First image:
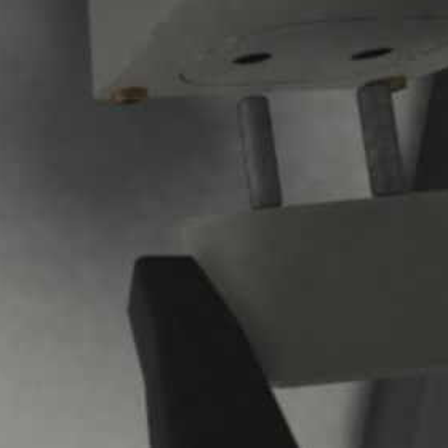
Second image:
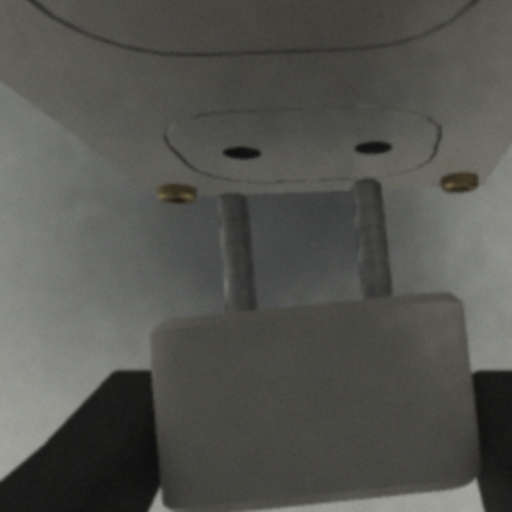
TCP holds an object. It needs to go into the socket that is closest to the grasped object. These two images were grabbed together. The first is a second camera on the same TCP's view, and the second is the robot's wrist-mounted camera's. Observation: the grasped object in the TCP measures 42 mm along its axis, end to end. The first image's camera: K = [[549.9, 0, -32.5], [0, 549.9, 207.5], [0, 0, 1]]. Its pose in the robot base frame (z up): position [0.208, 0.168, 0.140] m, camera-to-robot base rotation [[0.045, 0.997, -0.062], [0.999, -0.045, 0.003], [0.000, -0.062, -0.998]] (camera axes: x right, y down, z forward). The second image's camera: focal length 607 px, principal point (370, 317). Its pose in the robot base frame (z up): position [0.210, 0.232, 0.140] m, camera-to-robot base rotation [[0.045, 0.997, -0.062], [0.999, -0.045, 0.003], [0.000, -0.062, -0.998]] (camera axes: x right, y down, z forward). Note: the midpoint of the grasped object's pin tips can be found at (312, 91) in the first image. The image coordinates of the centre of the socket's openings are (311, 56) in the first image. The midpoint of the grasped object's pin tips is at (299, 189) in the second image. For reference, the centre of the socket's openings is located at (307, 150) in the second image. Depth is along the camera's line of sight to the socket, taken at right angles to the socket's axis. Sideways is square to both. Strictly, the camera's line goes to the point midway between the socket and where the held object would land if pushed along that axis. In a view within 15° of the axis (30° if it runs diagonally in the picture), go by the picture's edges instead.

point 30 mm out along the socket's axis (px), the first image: (327, 244)
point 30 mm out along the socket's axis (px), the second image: (315, 358)
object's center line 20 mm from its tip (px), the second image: (312, 329)
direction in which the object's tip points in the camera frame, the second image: [-0.10, -0.99, 0.06]
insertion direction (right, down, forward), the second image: [-0.04, -1.00, 0.06]
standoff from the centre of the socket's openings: 6.0 mm
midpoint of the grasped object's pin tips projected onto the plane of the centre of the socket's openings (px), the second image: (297, 147)
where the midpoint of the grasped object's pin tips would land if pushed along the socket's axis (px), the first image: (309, 53)
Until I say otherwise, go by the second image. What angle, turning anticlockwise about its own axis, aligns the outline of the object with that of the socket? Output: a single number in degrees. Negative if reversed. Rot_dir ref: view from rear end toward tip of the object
0
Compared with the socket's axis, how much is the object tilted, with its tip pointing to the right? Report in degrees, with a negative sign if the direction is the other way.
-4
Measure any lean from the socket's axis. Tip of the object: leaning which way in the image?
Left
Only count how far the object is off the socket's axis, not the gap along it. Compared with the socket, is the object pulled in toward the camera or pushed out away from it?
Pulled in
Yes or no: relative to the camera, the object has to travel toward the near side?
No
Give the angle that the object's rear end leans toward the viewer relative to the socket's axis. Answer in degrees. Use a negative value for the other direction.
+1
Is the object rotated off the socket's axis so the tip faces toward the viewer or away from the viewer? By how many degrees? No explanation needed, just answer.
1° away
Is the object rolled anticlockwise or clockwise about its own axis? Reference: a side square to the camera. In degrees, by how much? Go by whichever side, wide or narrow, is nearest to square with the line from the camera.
5° anticlockwise
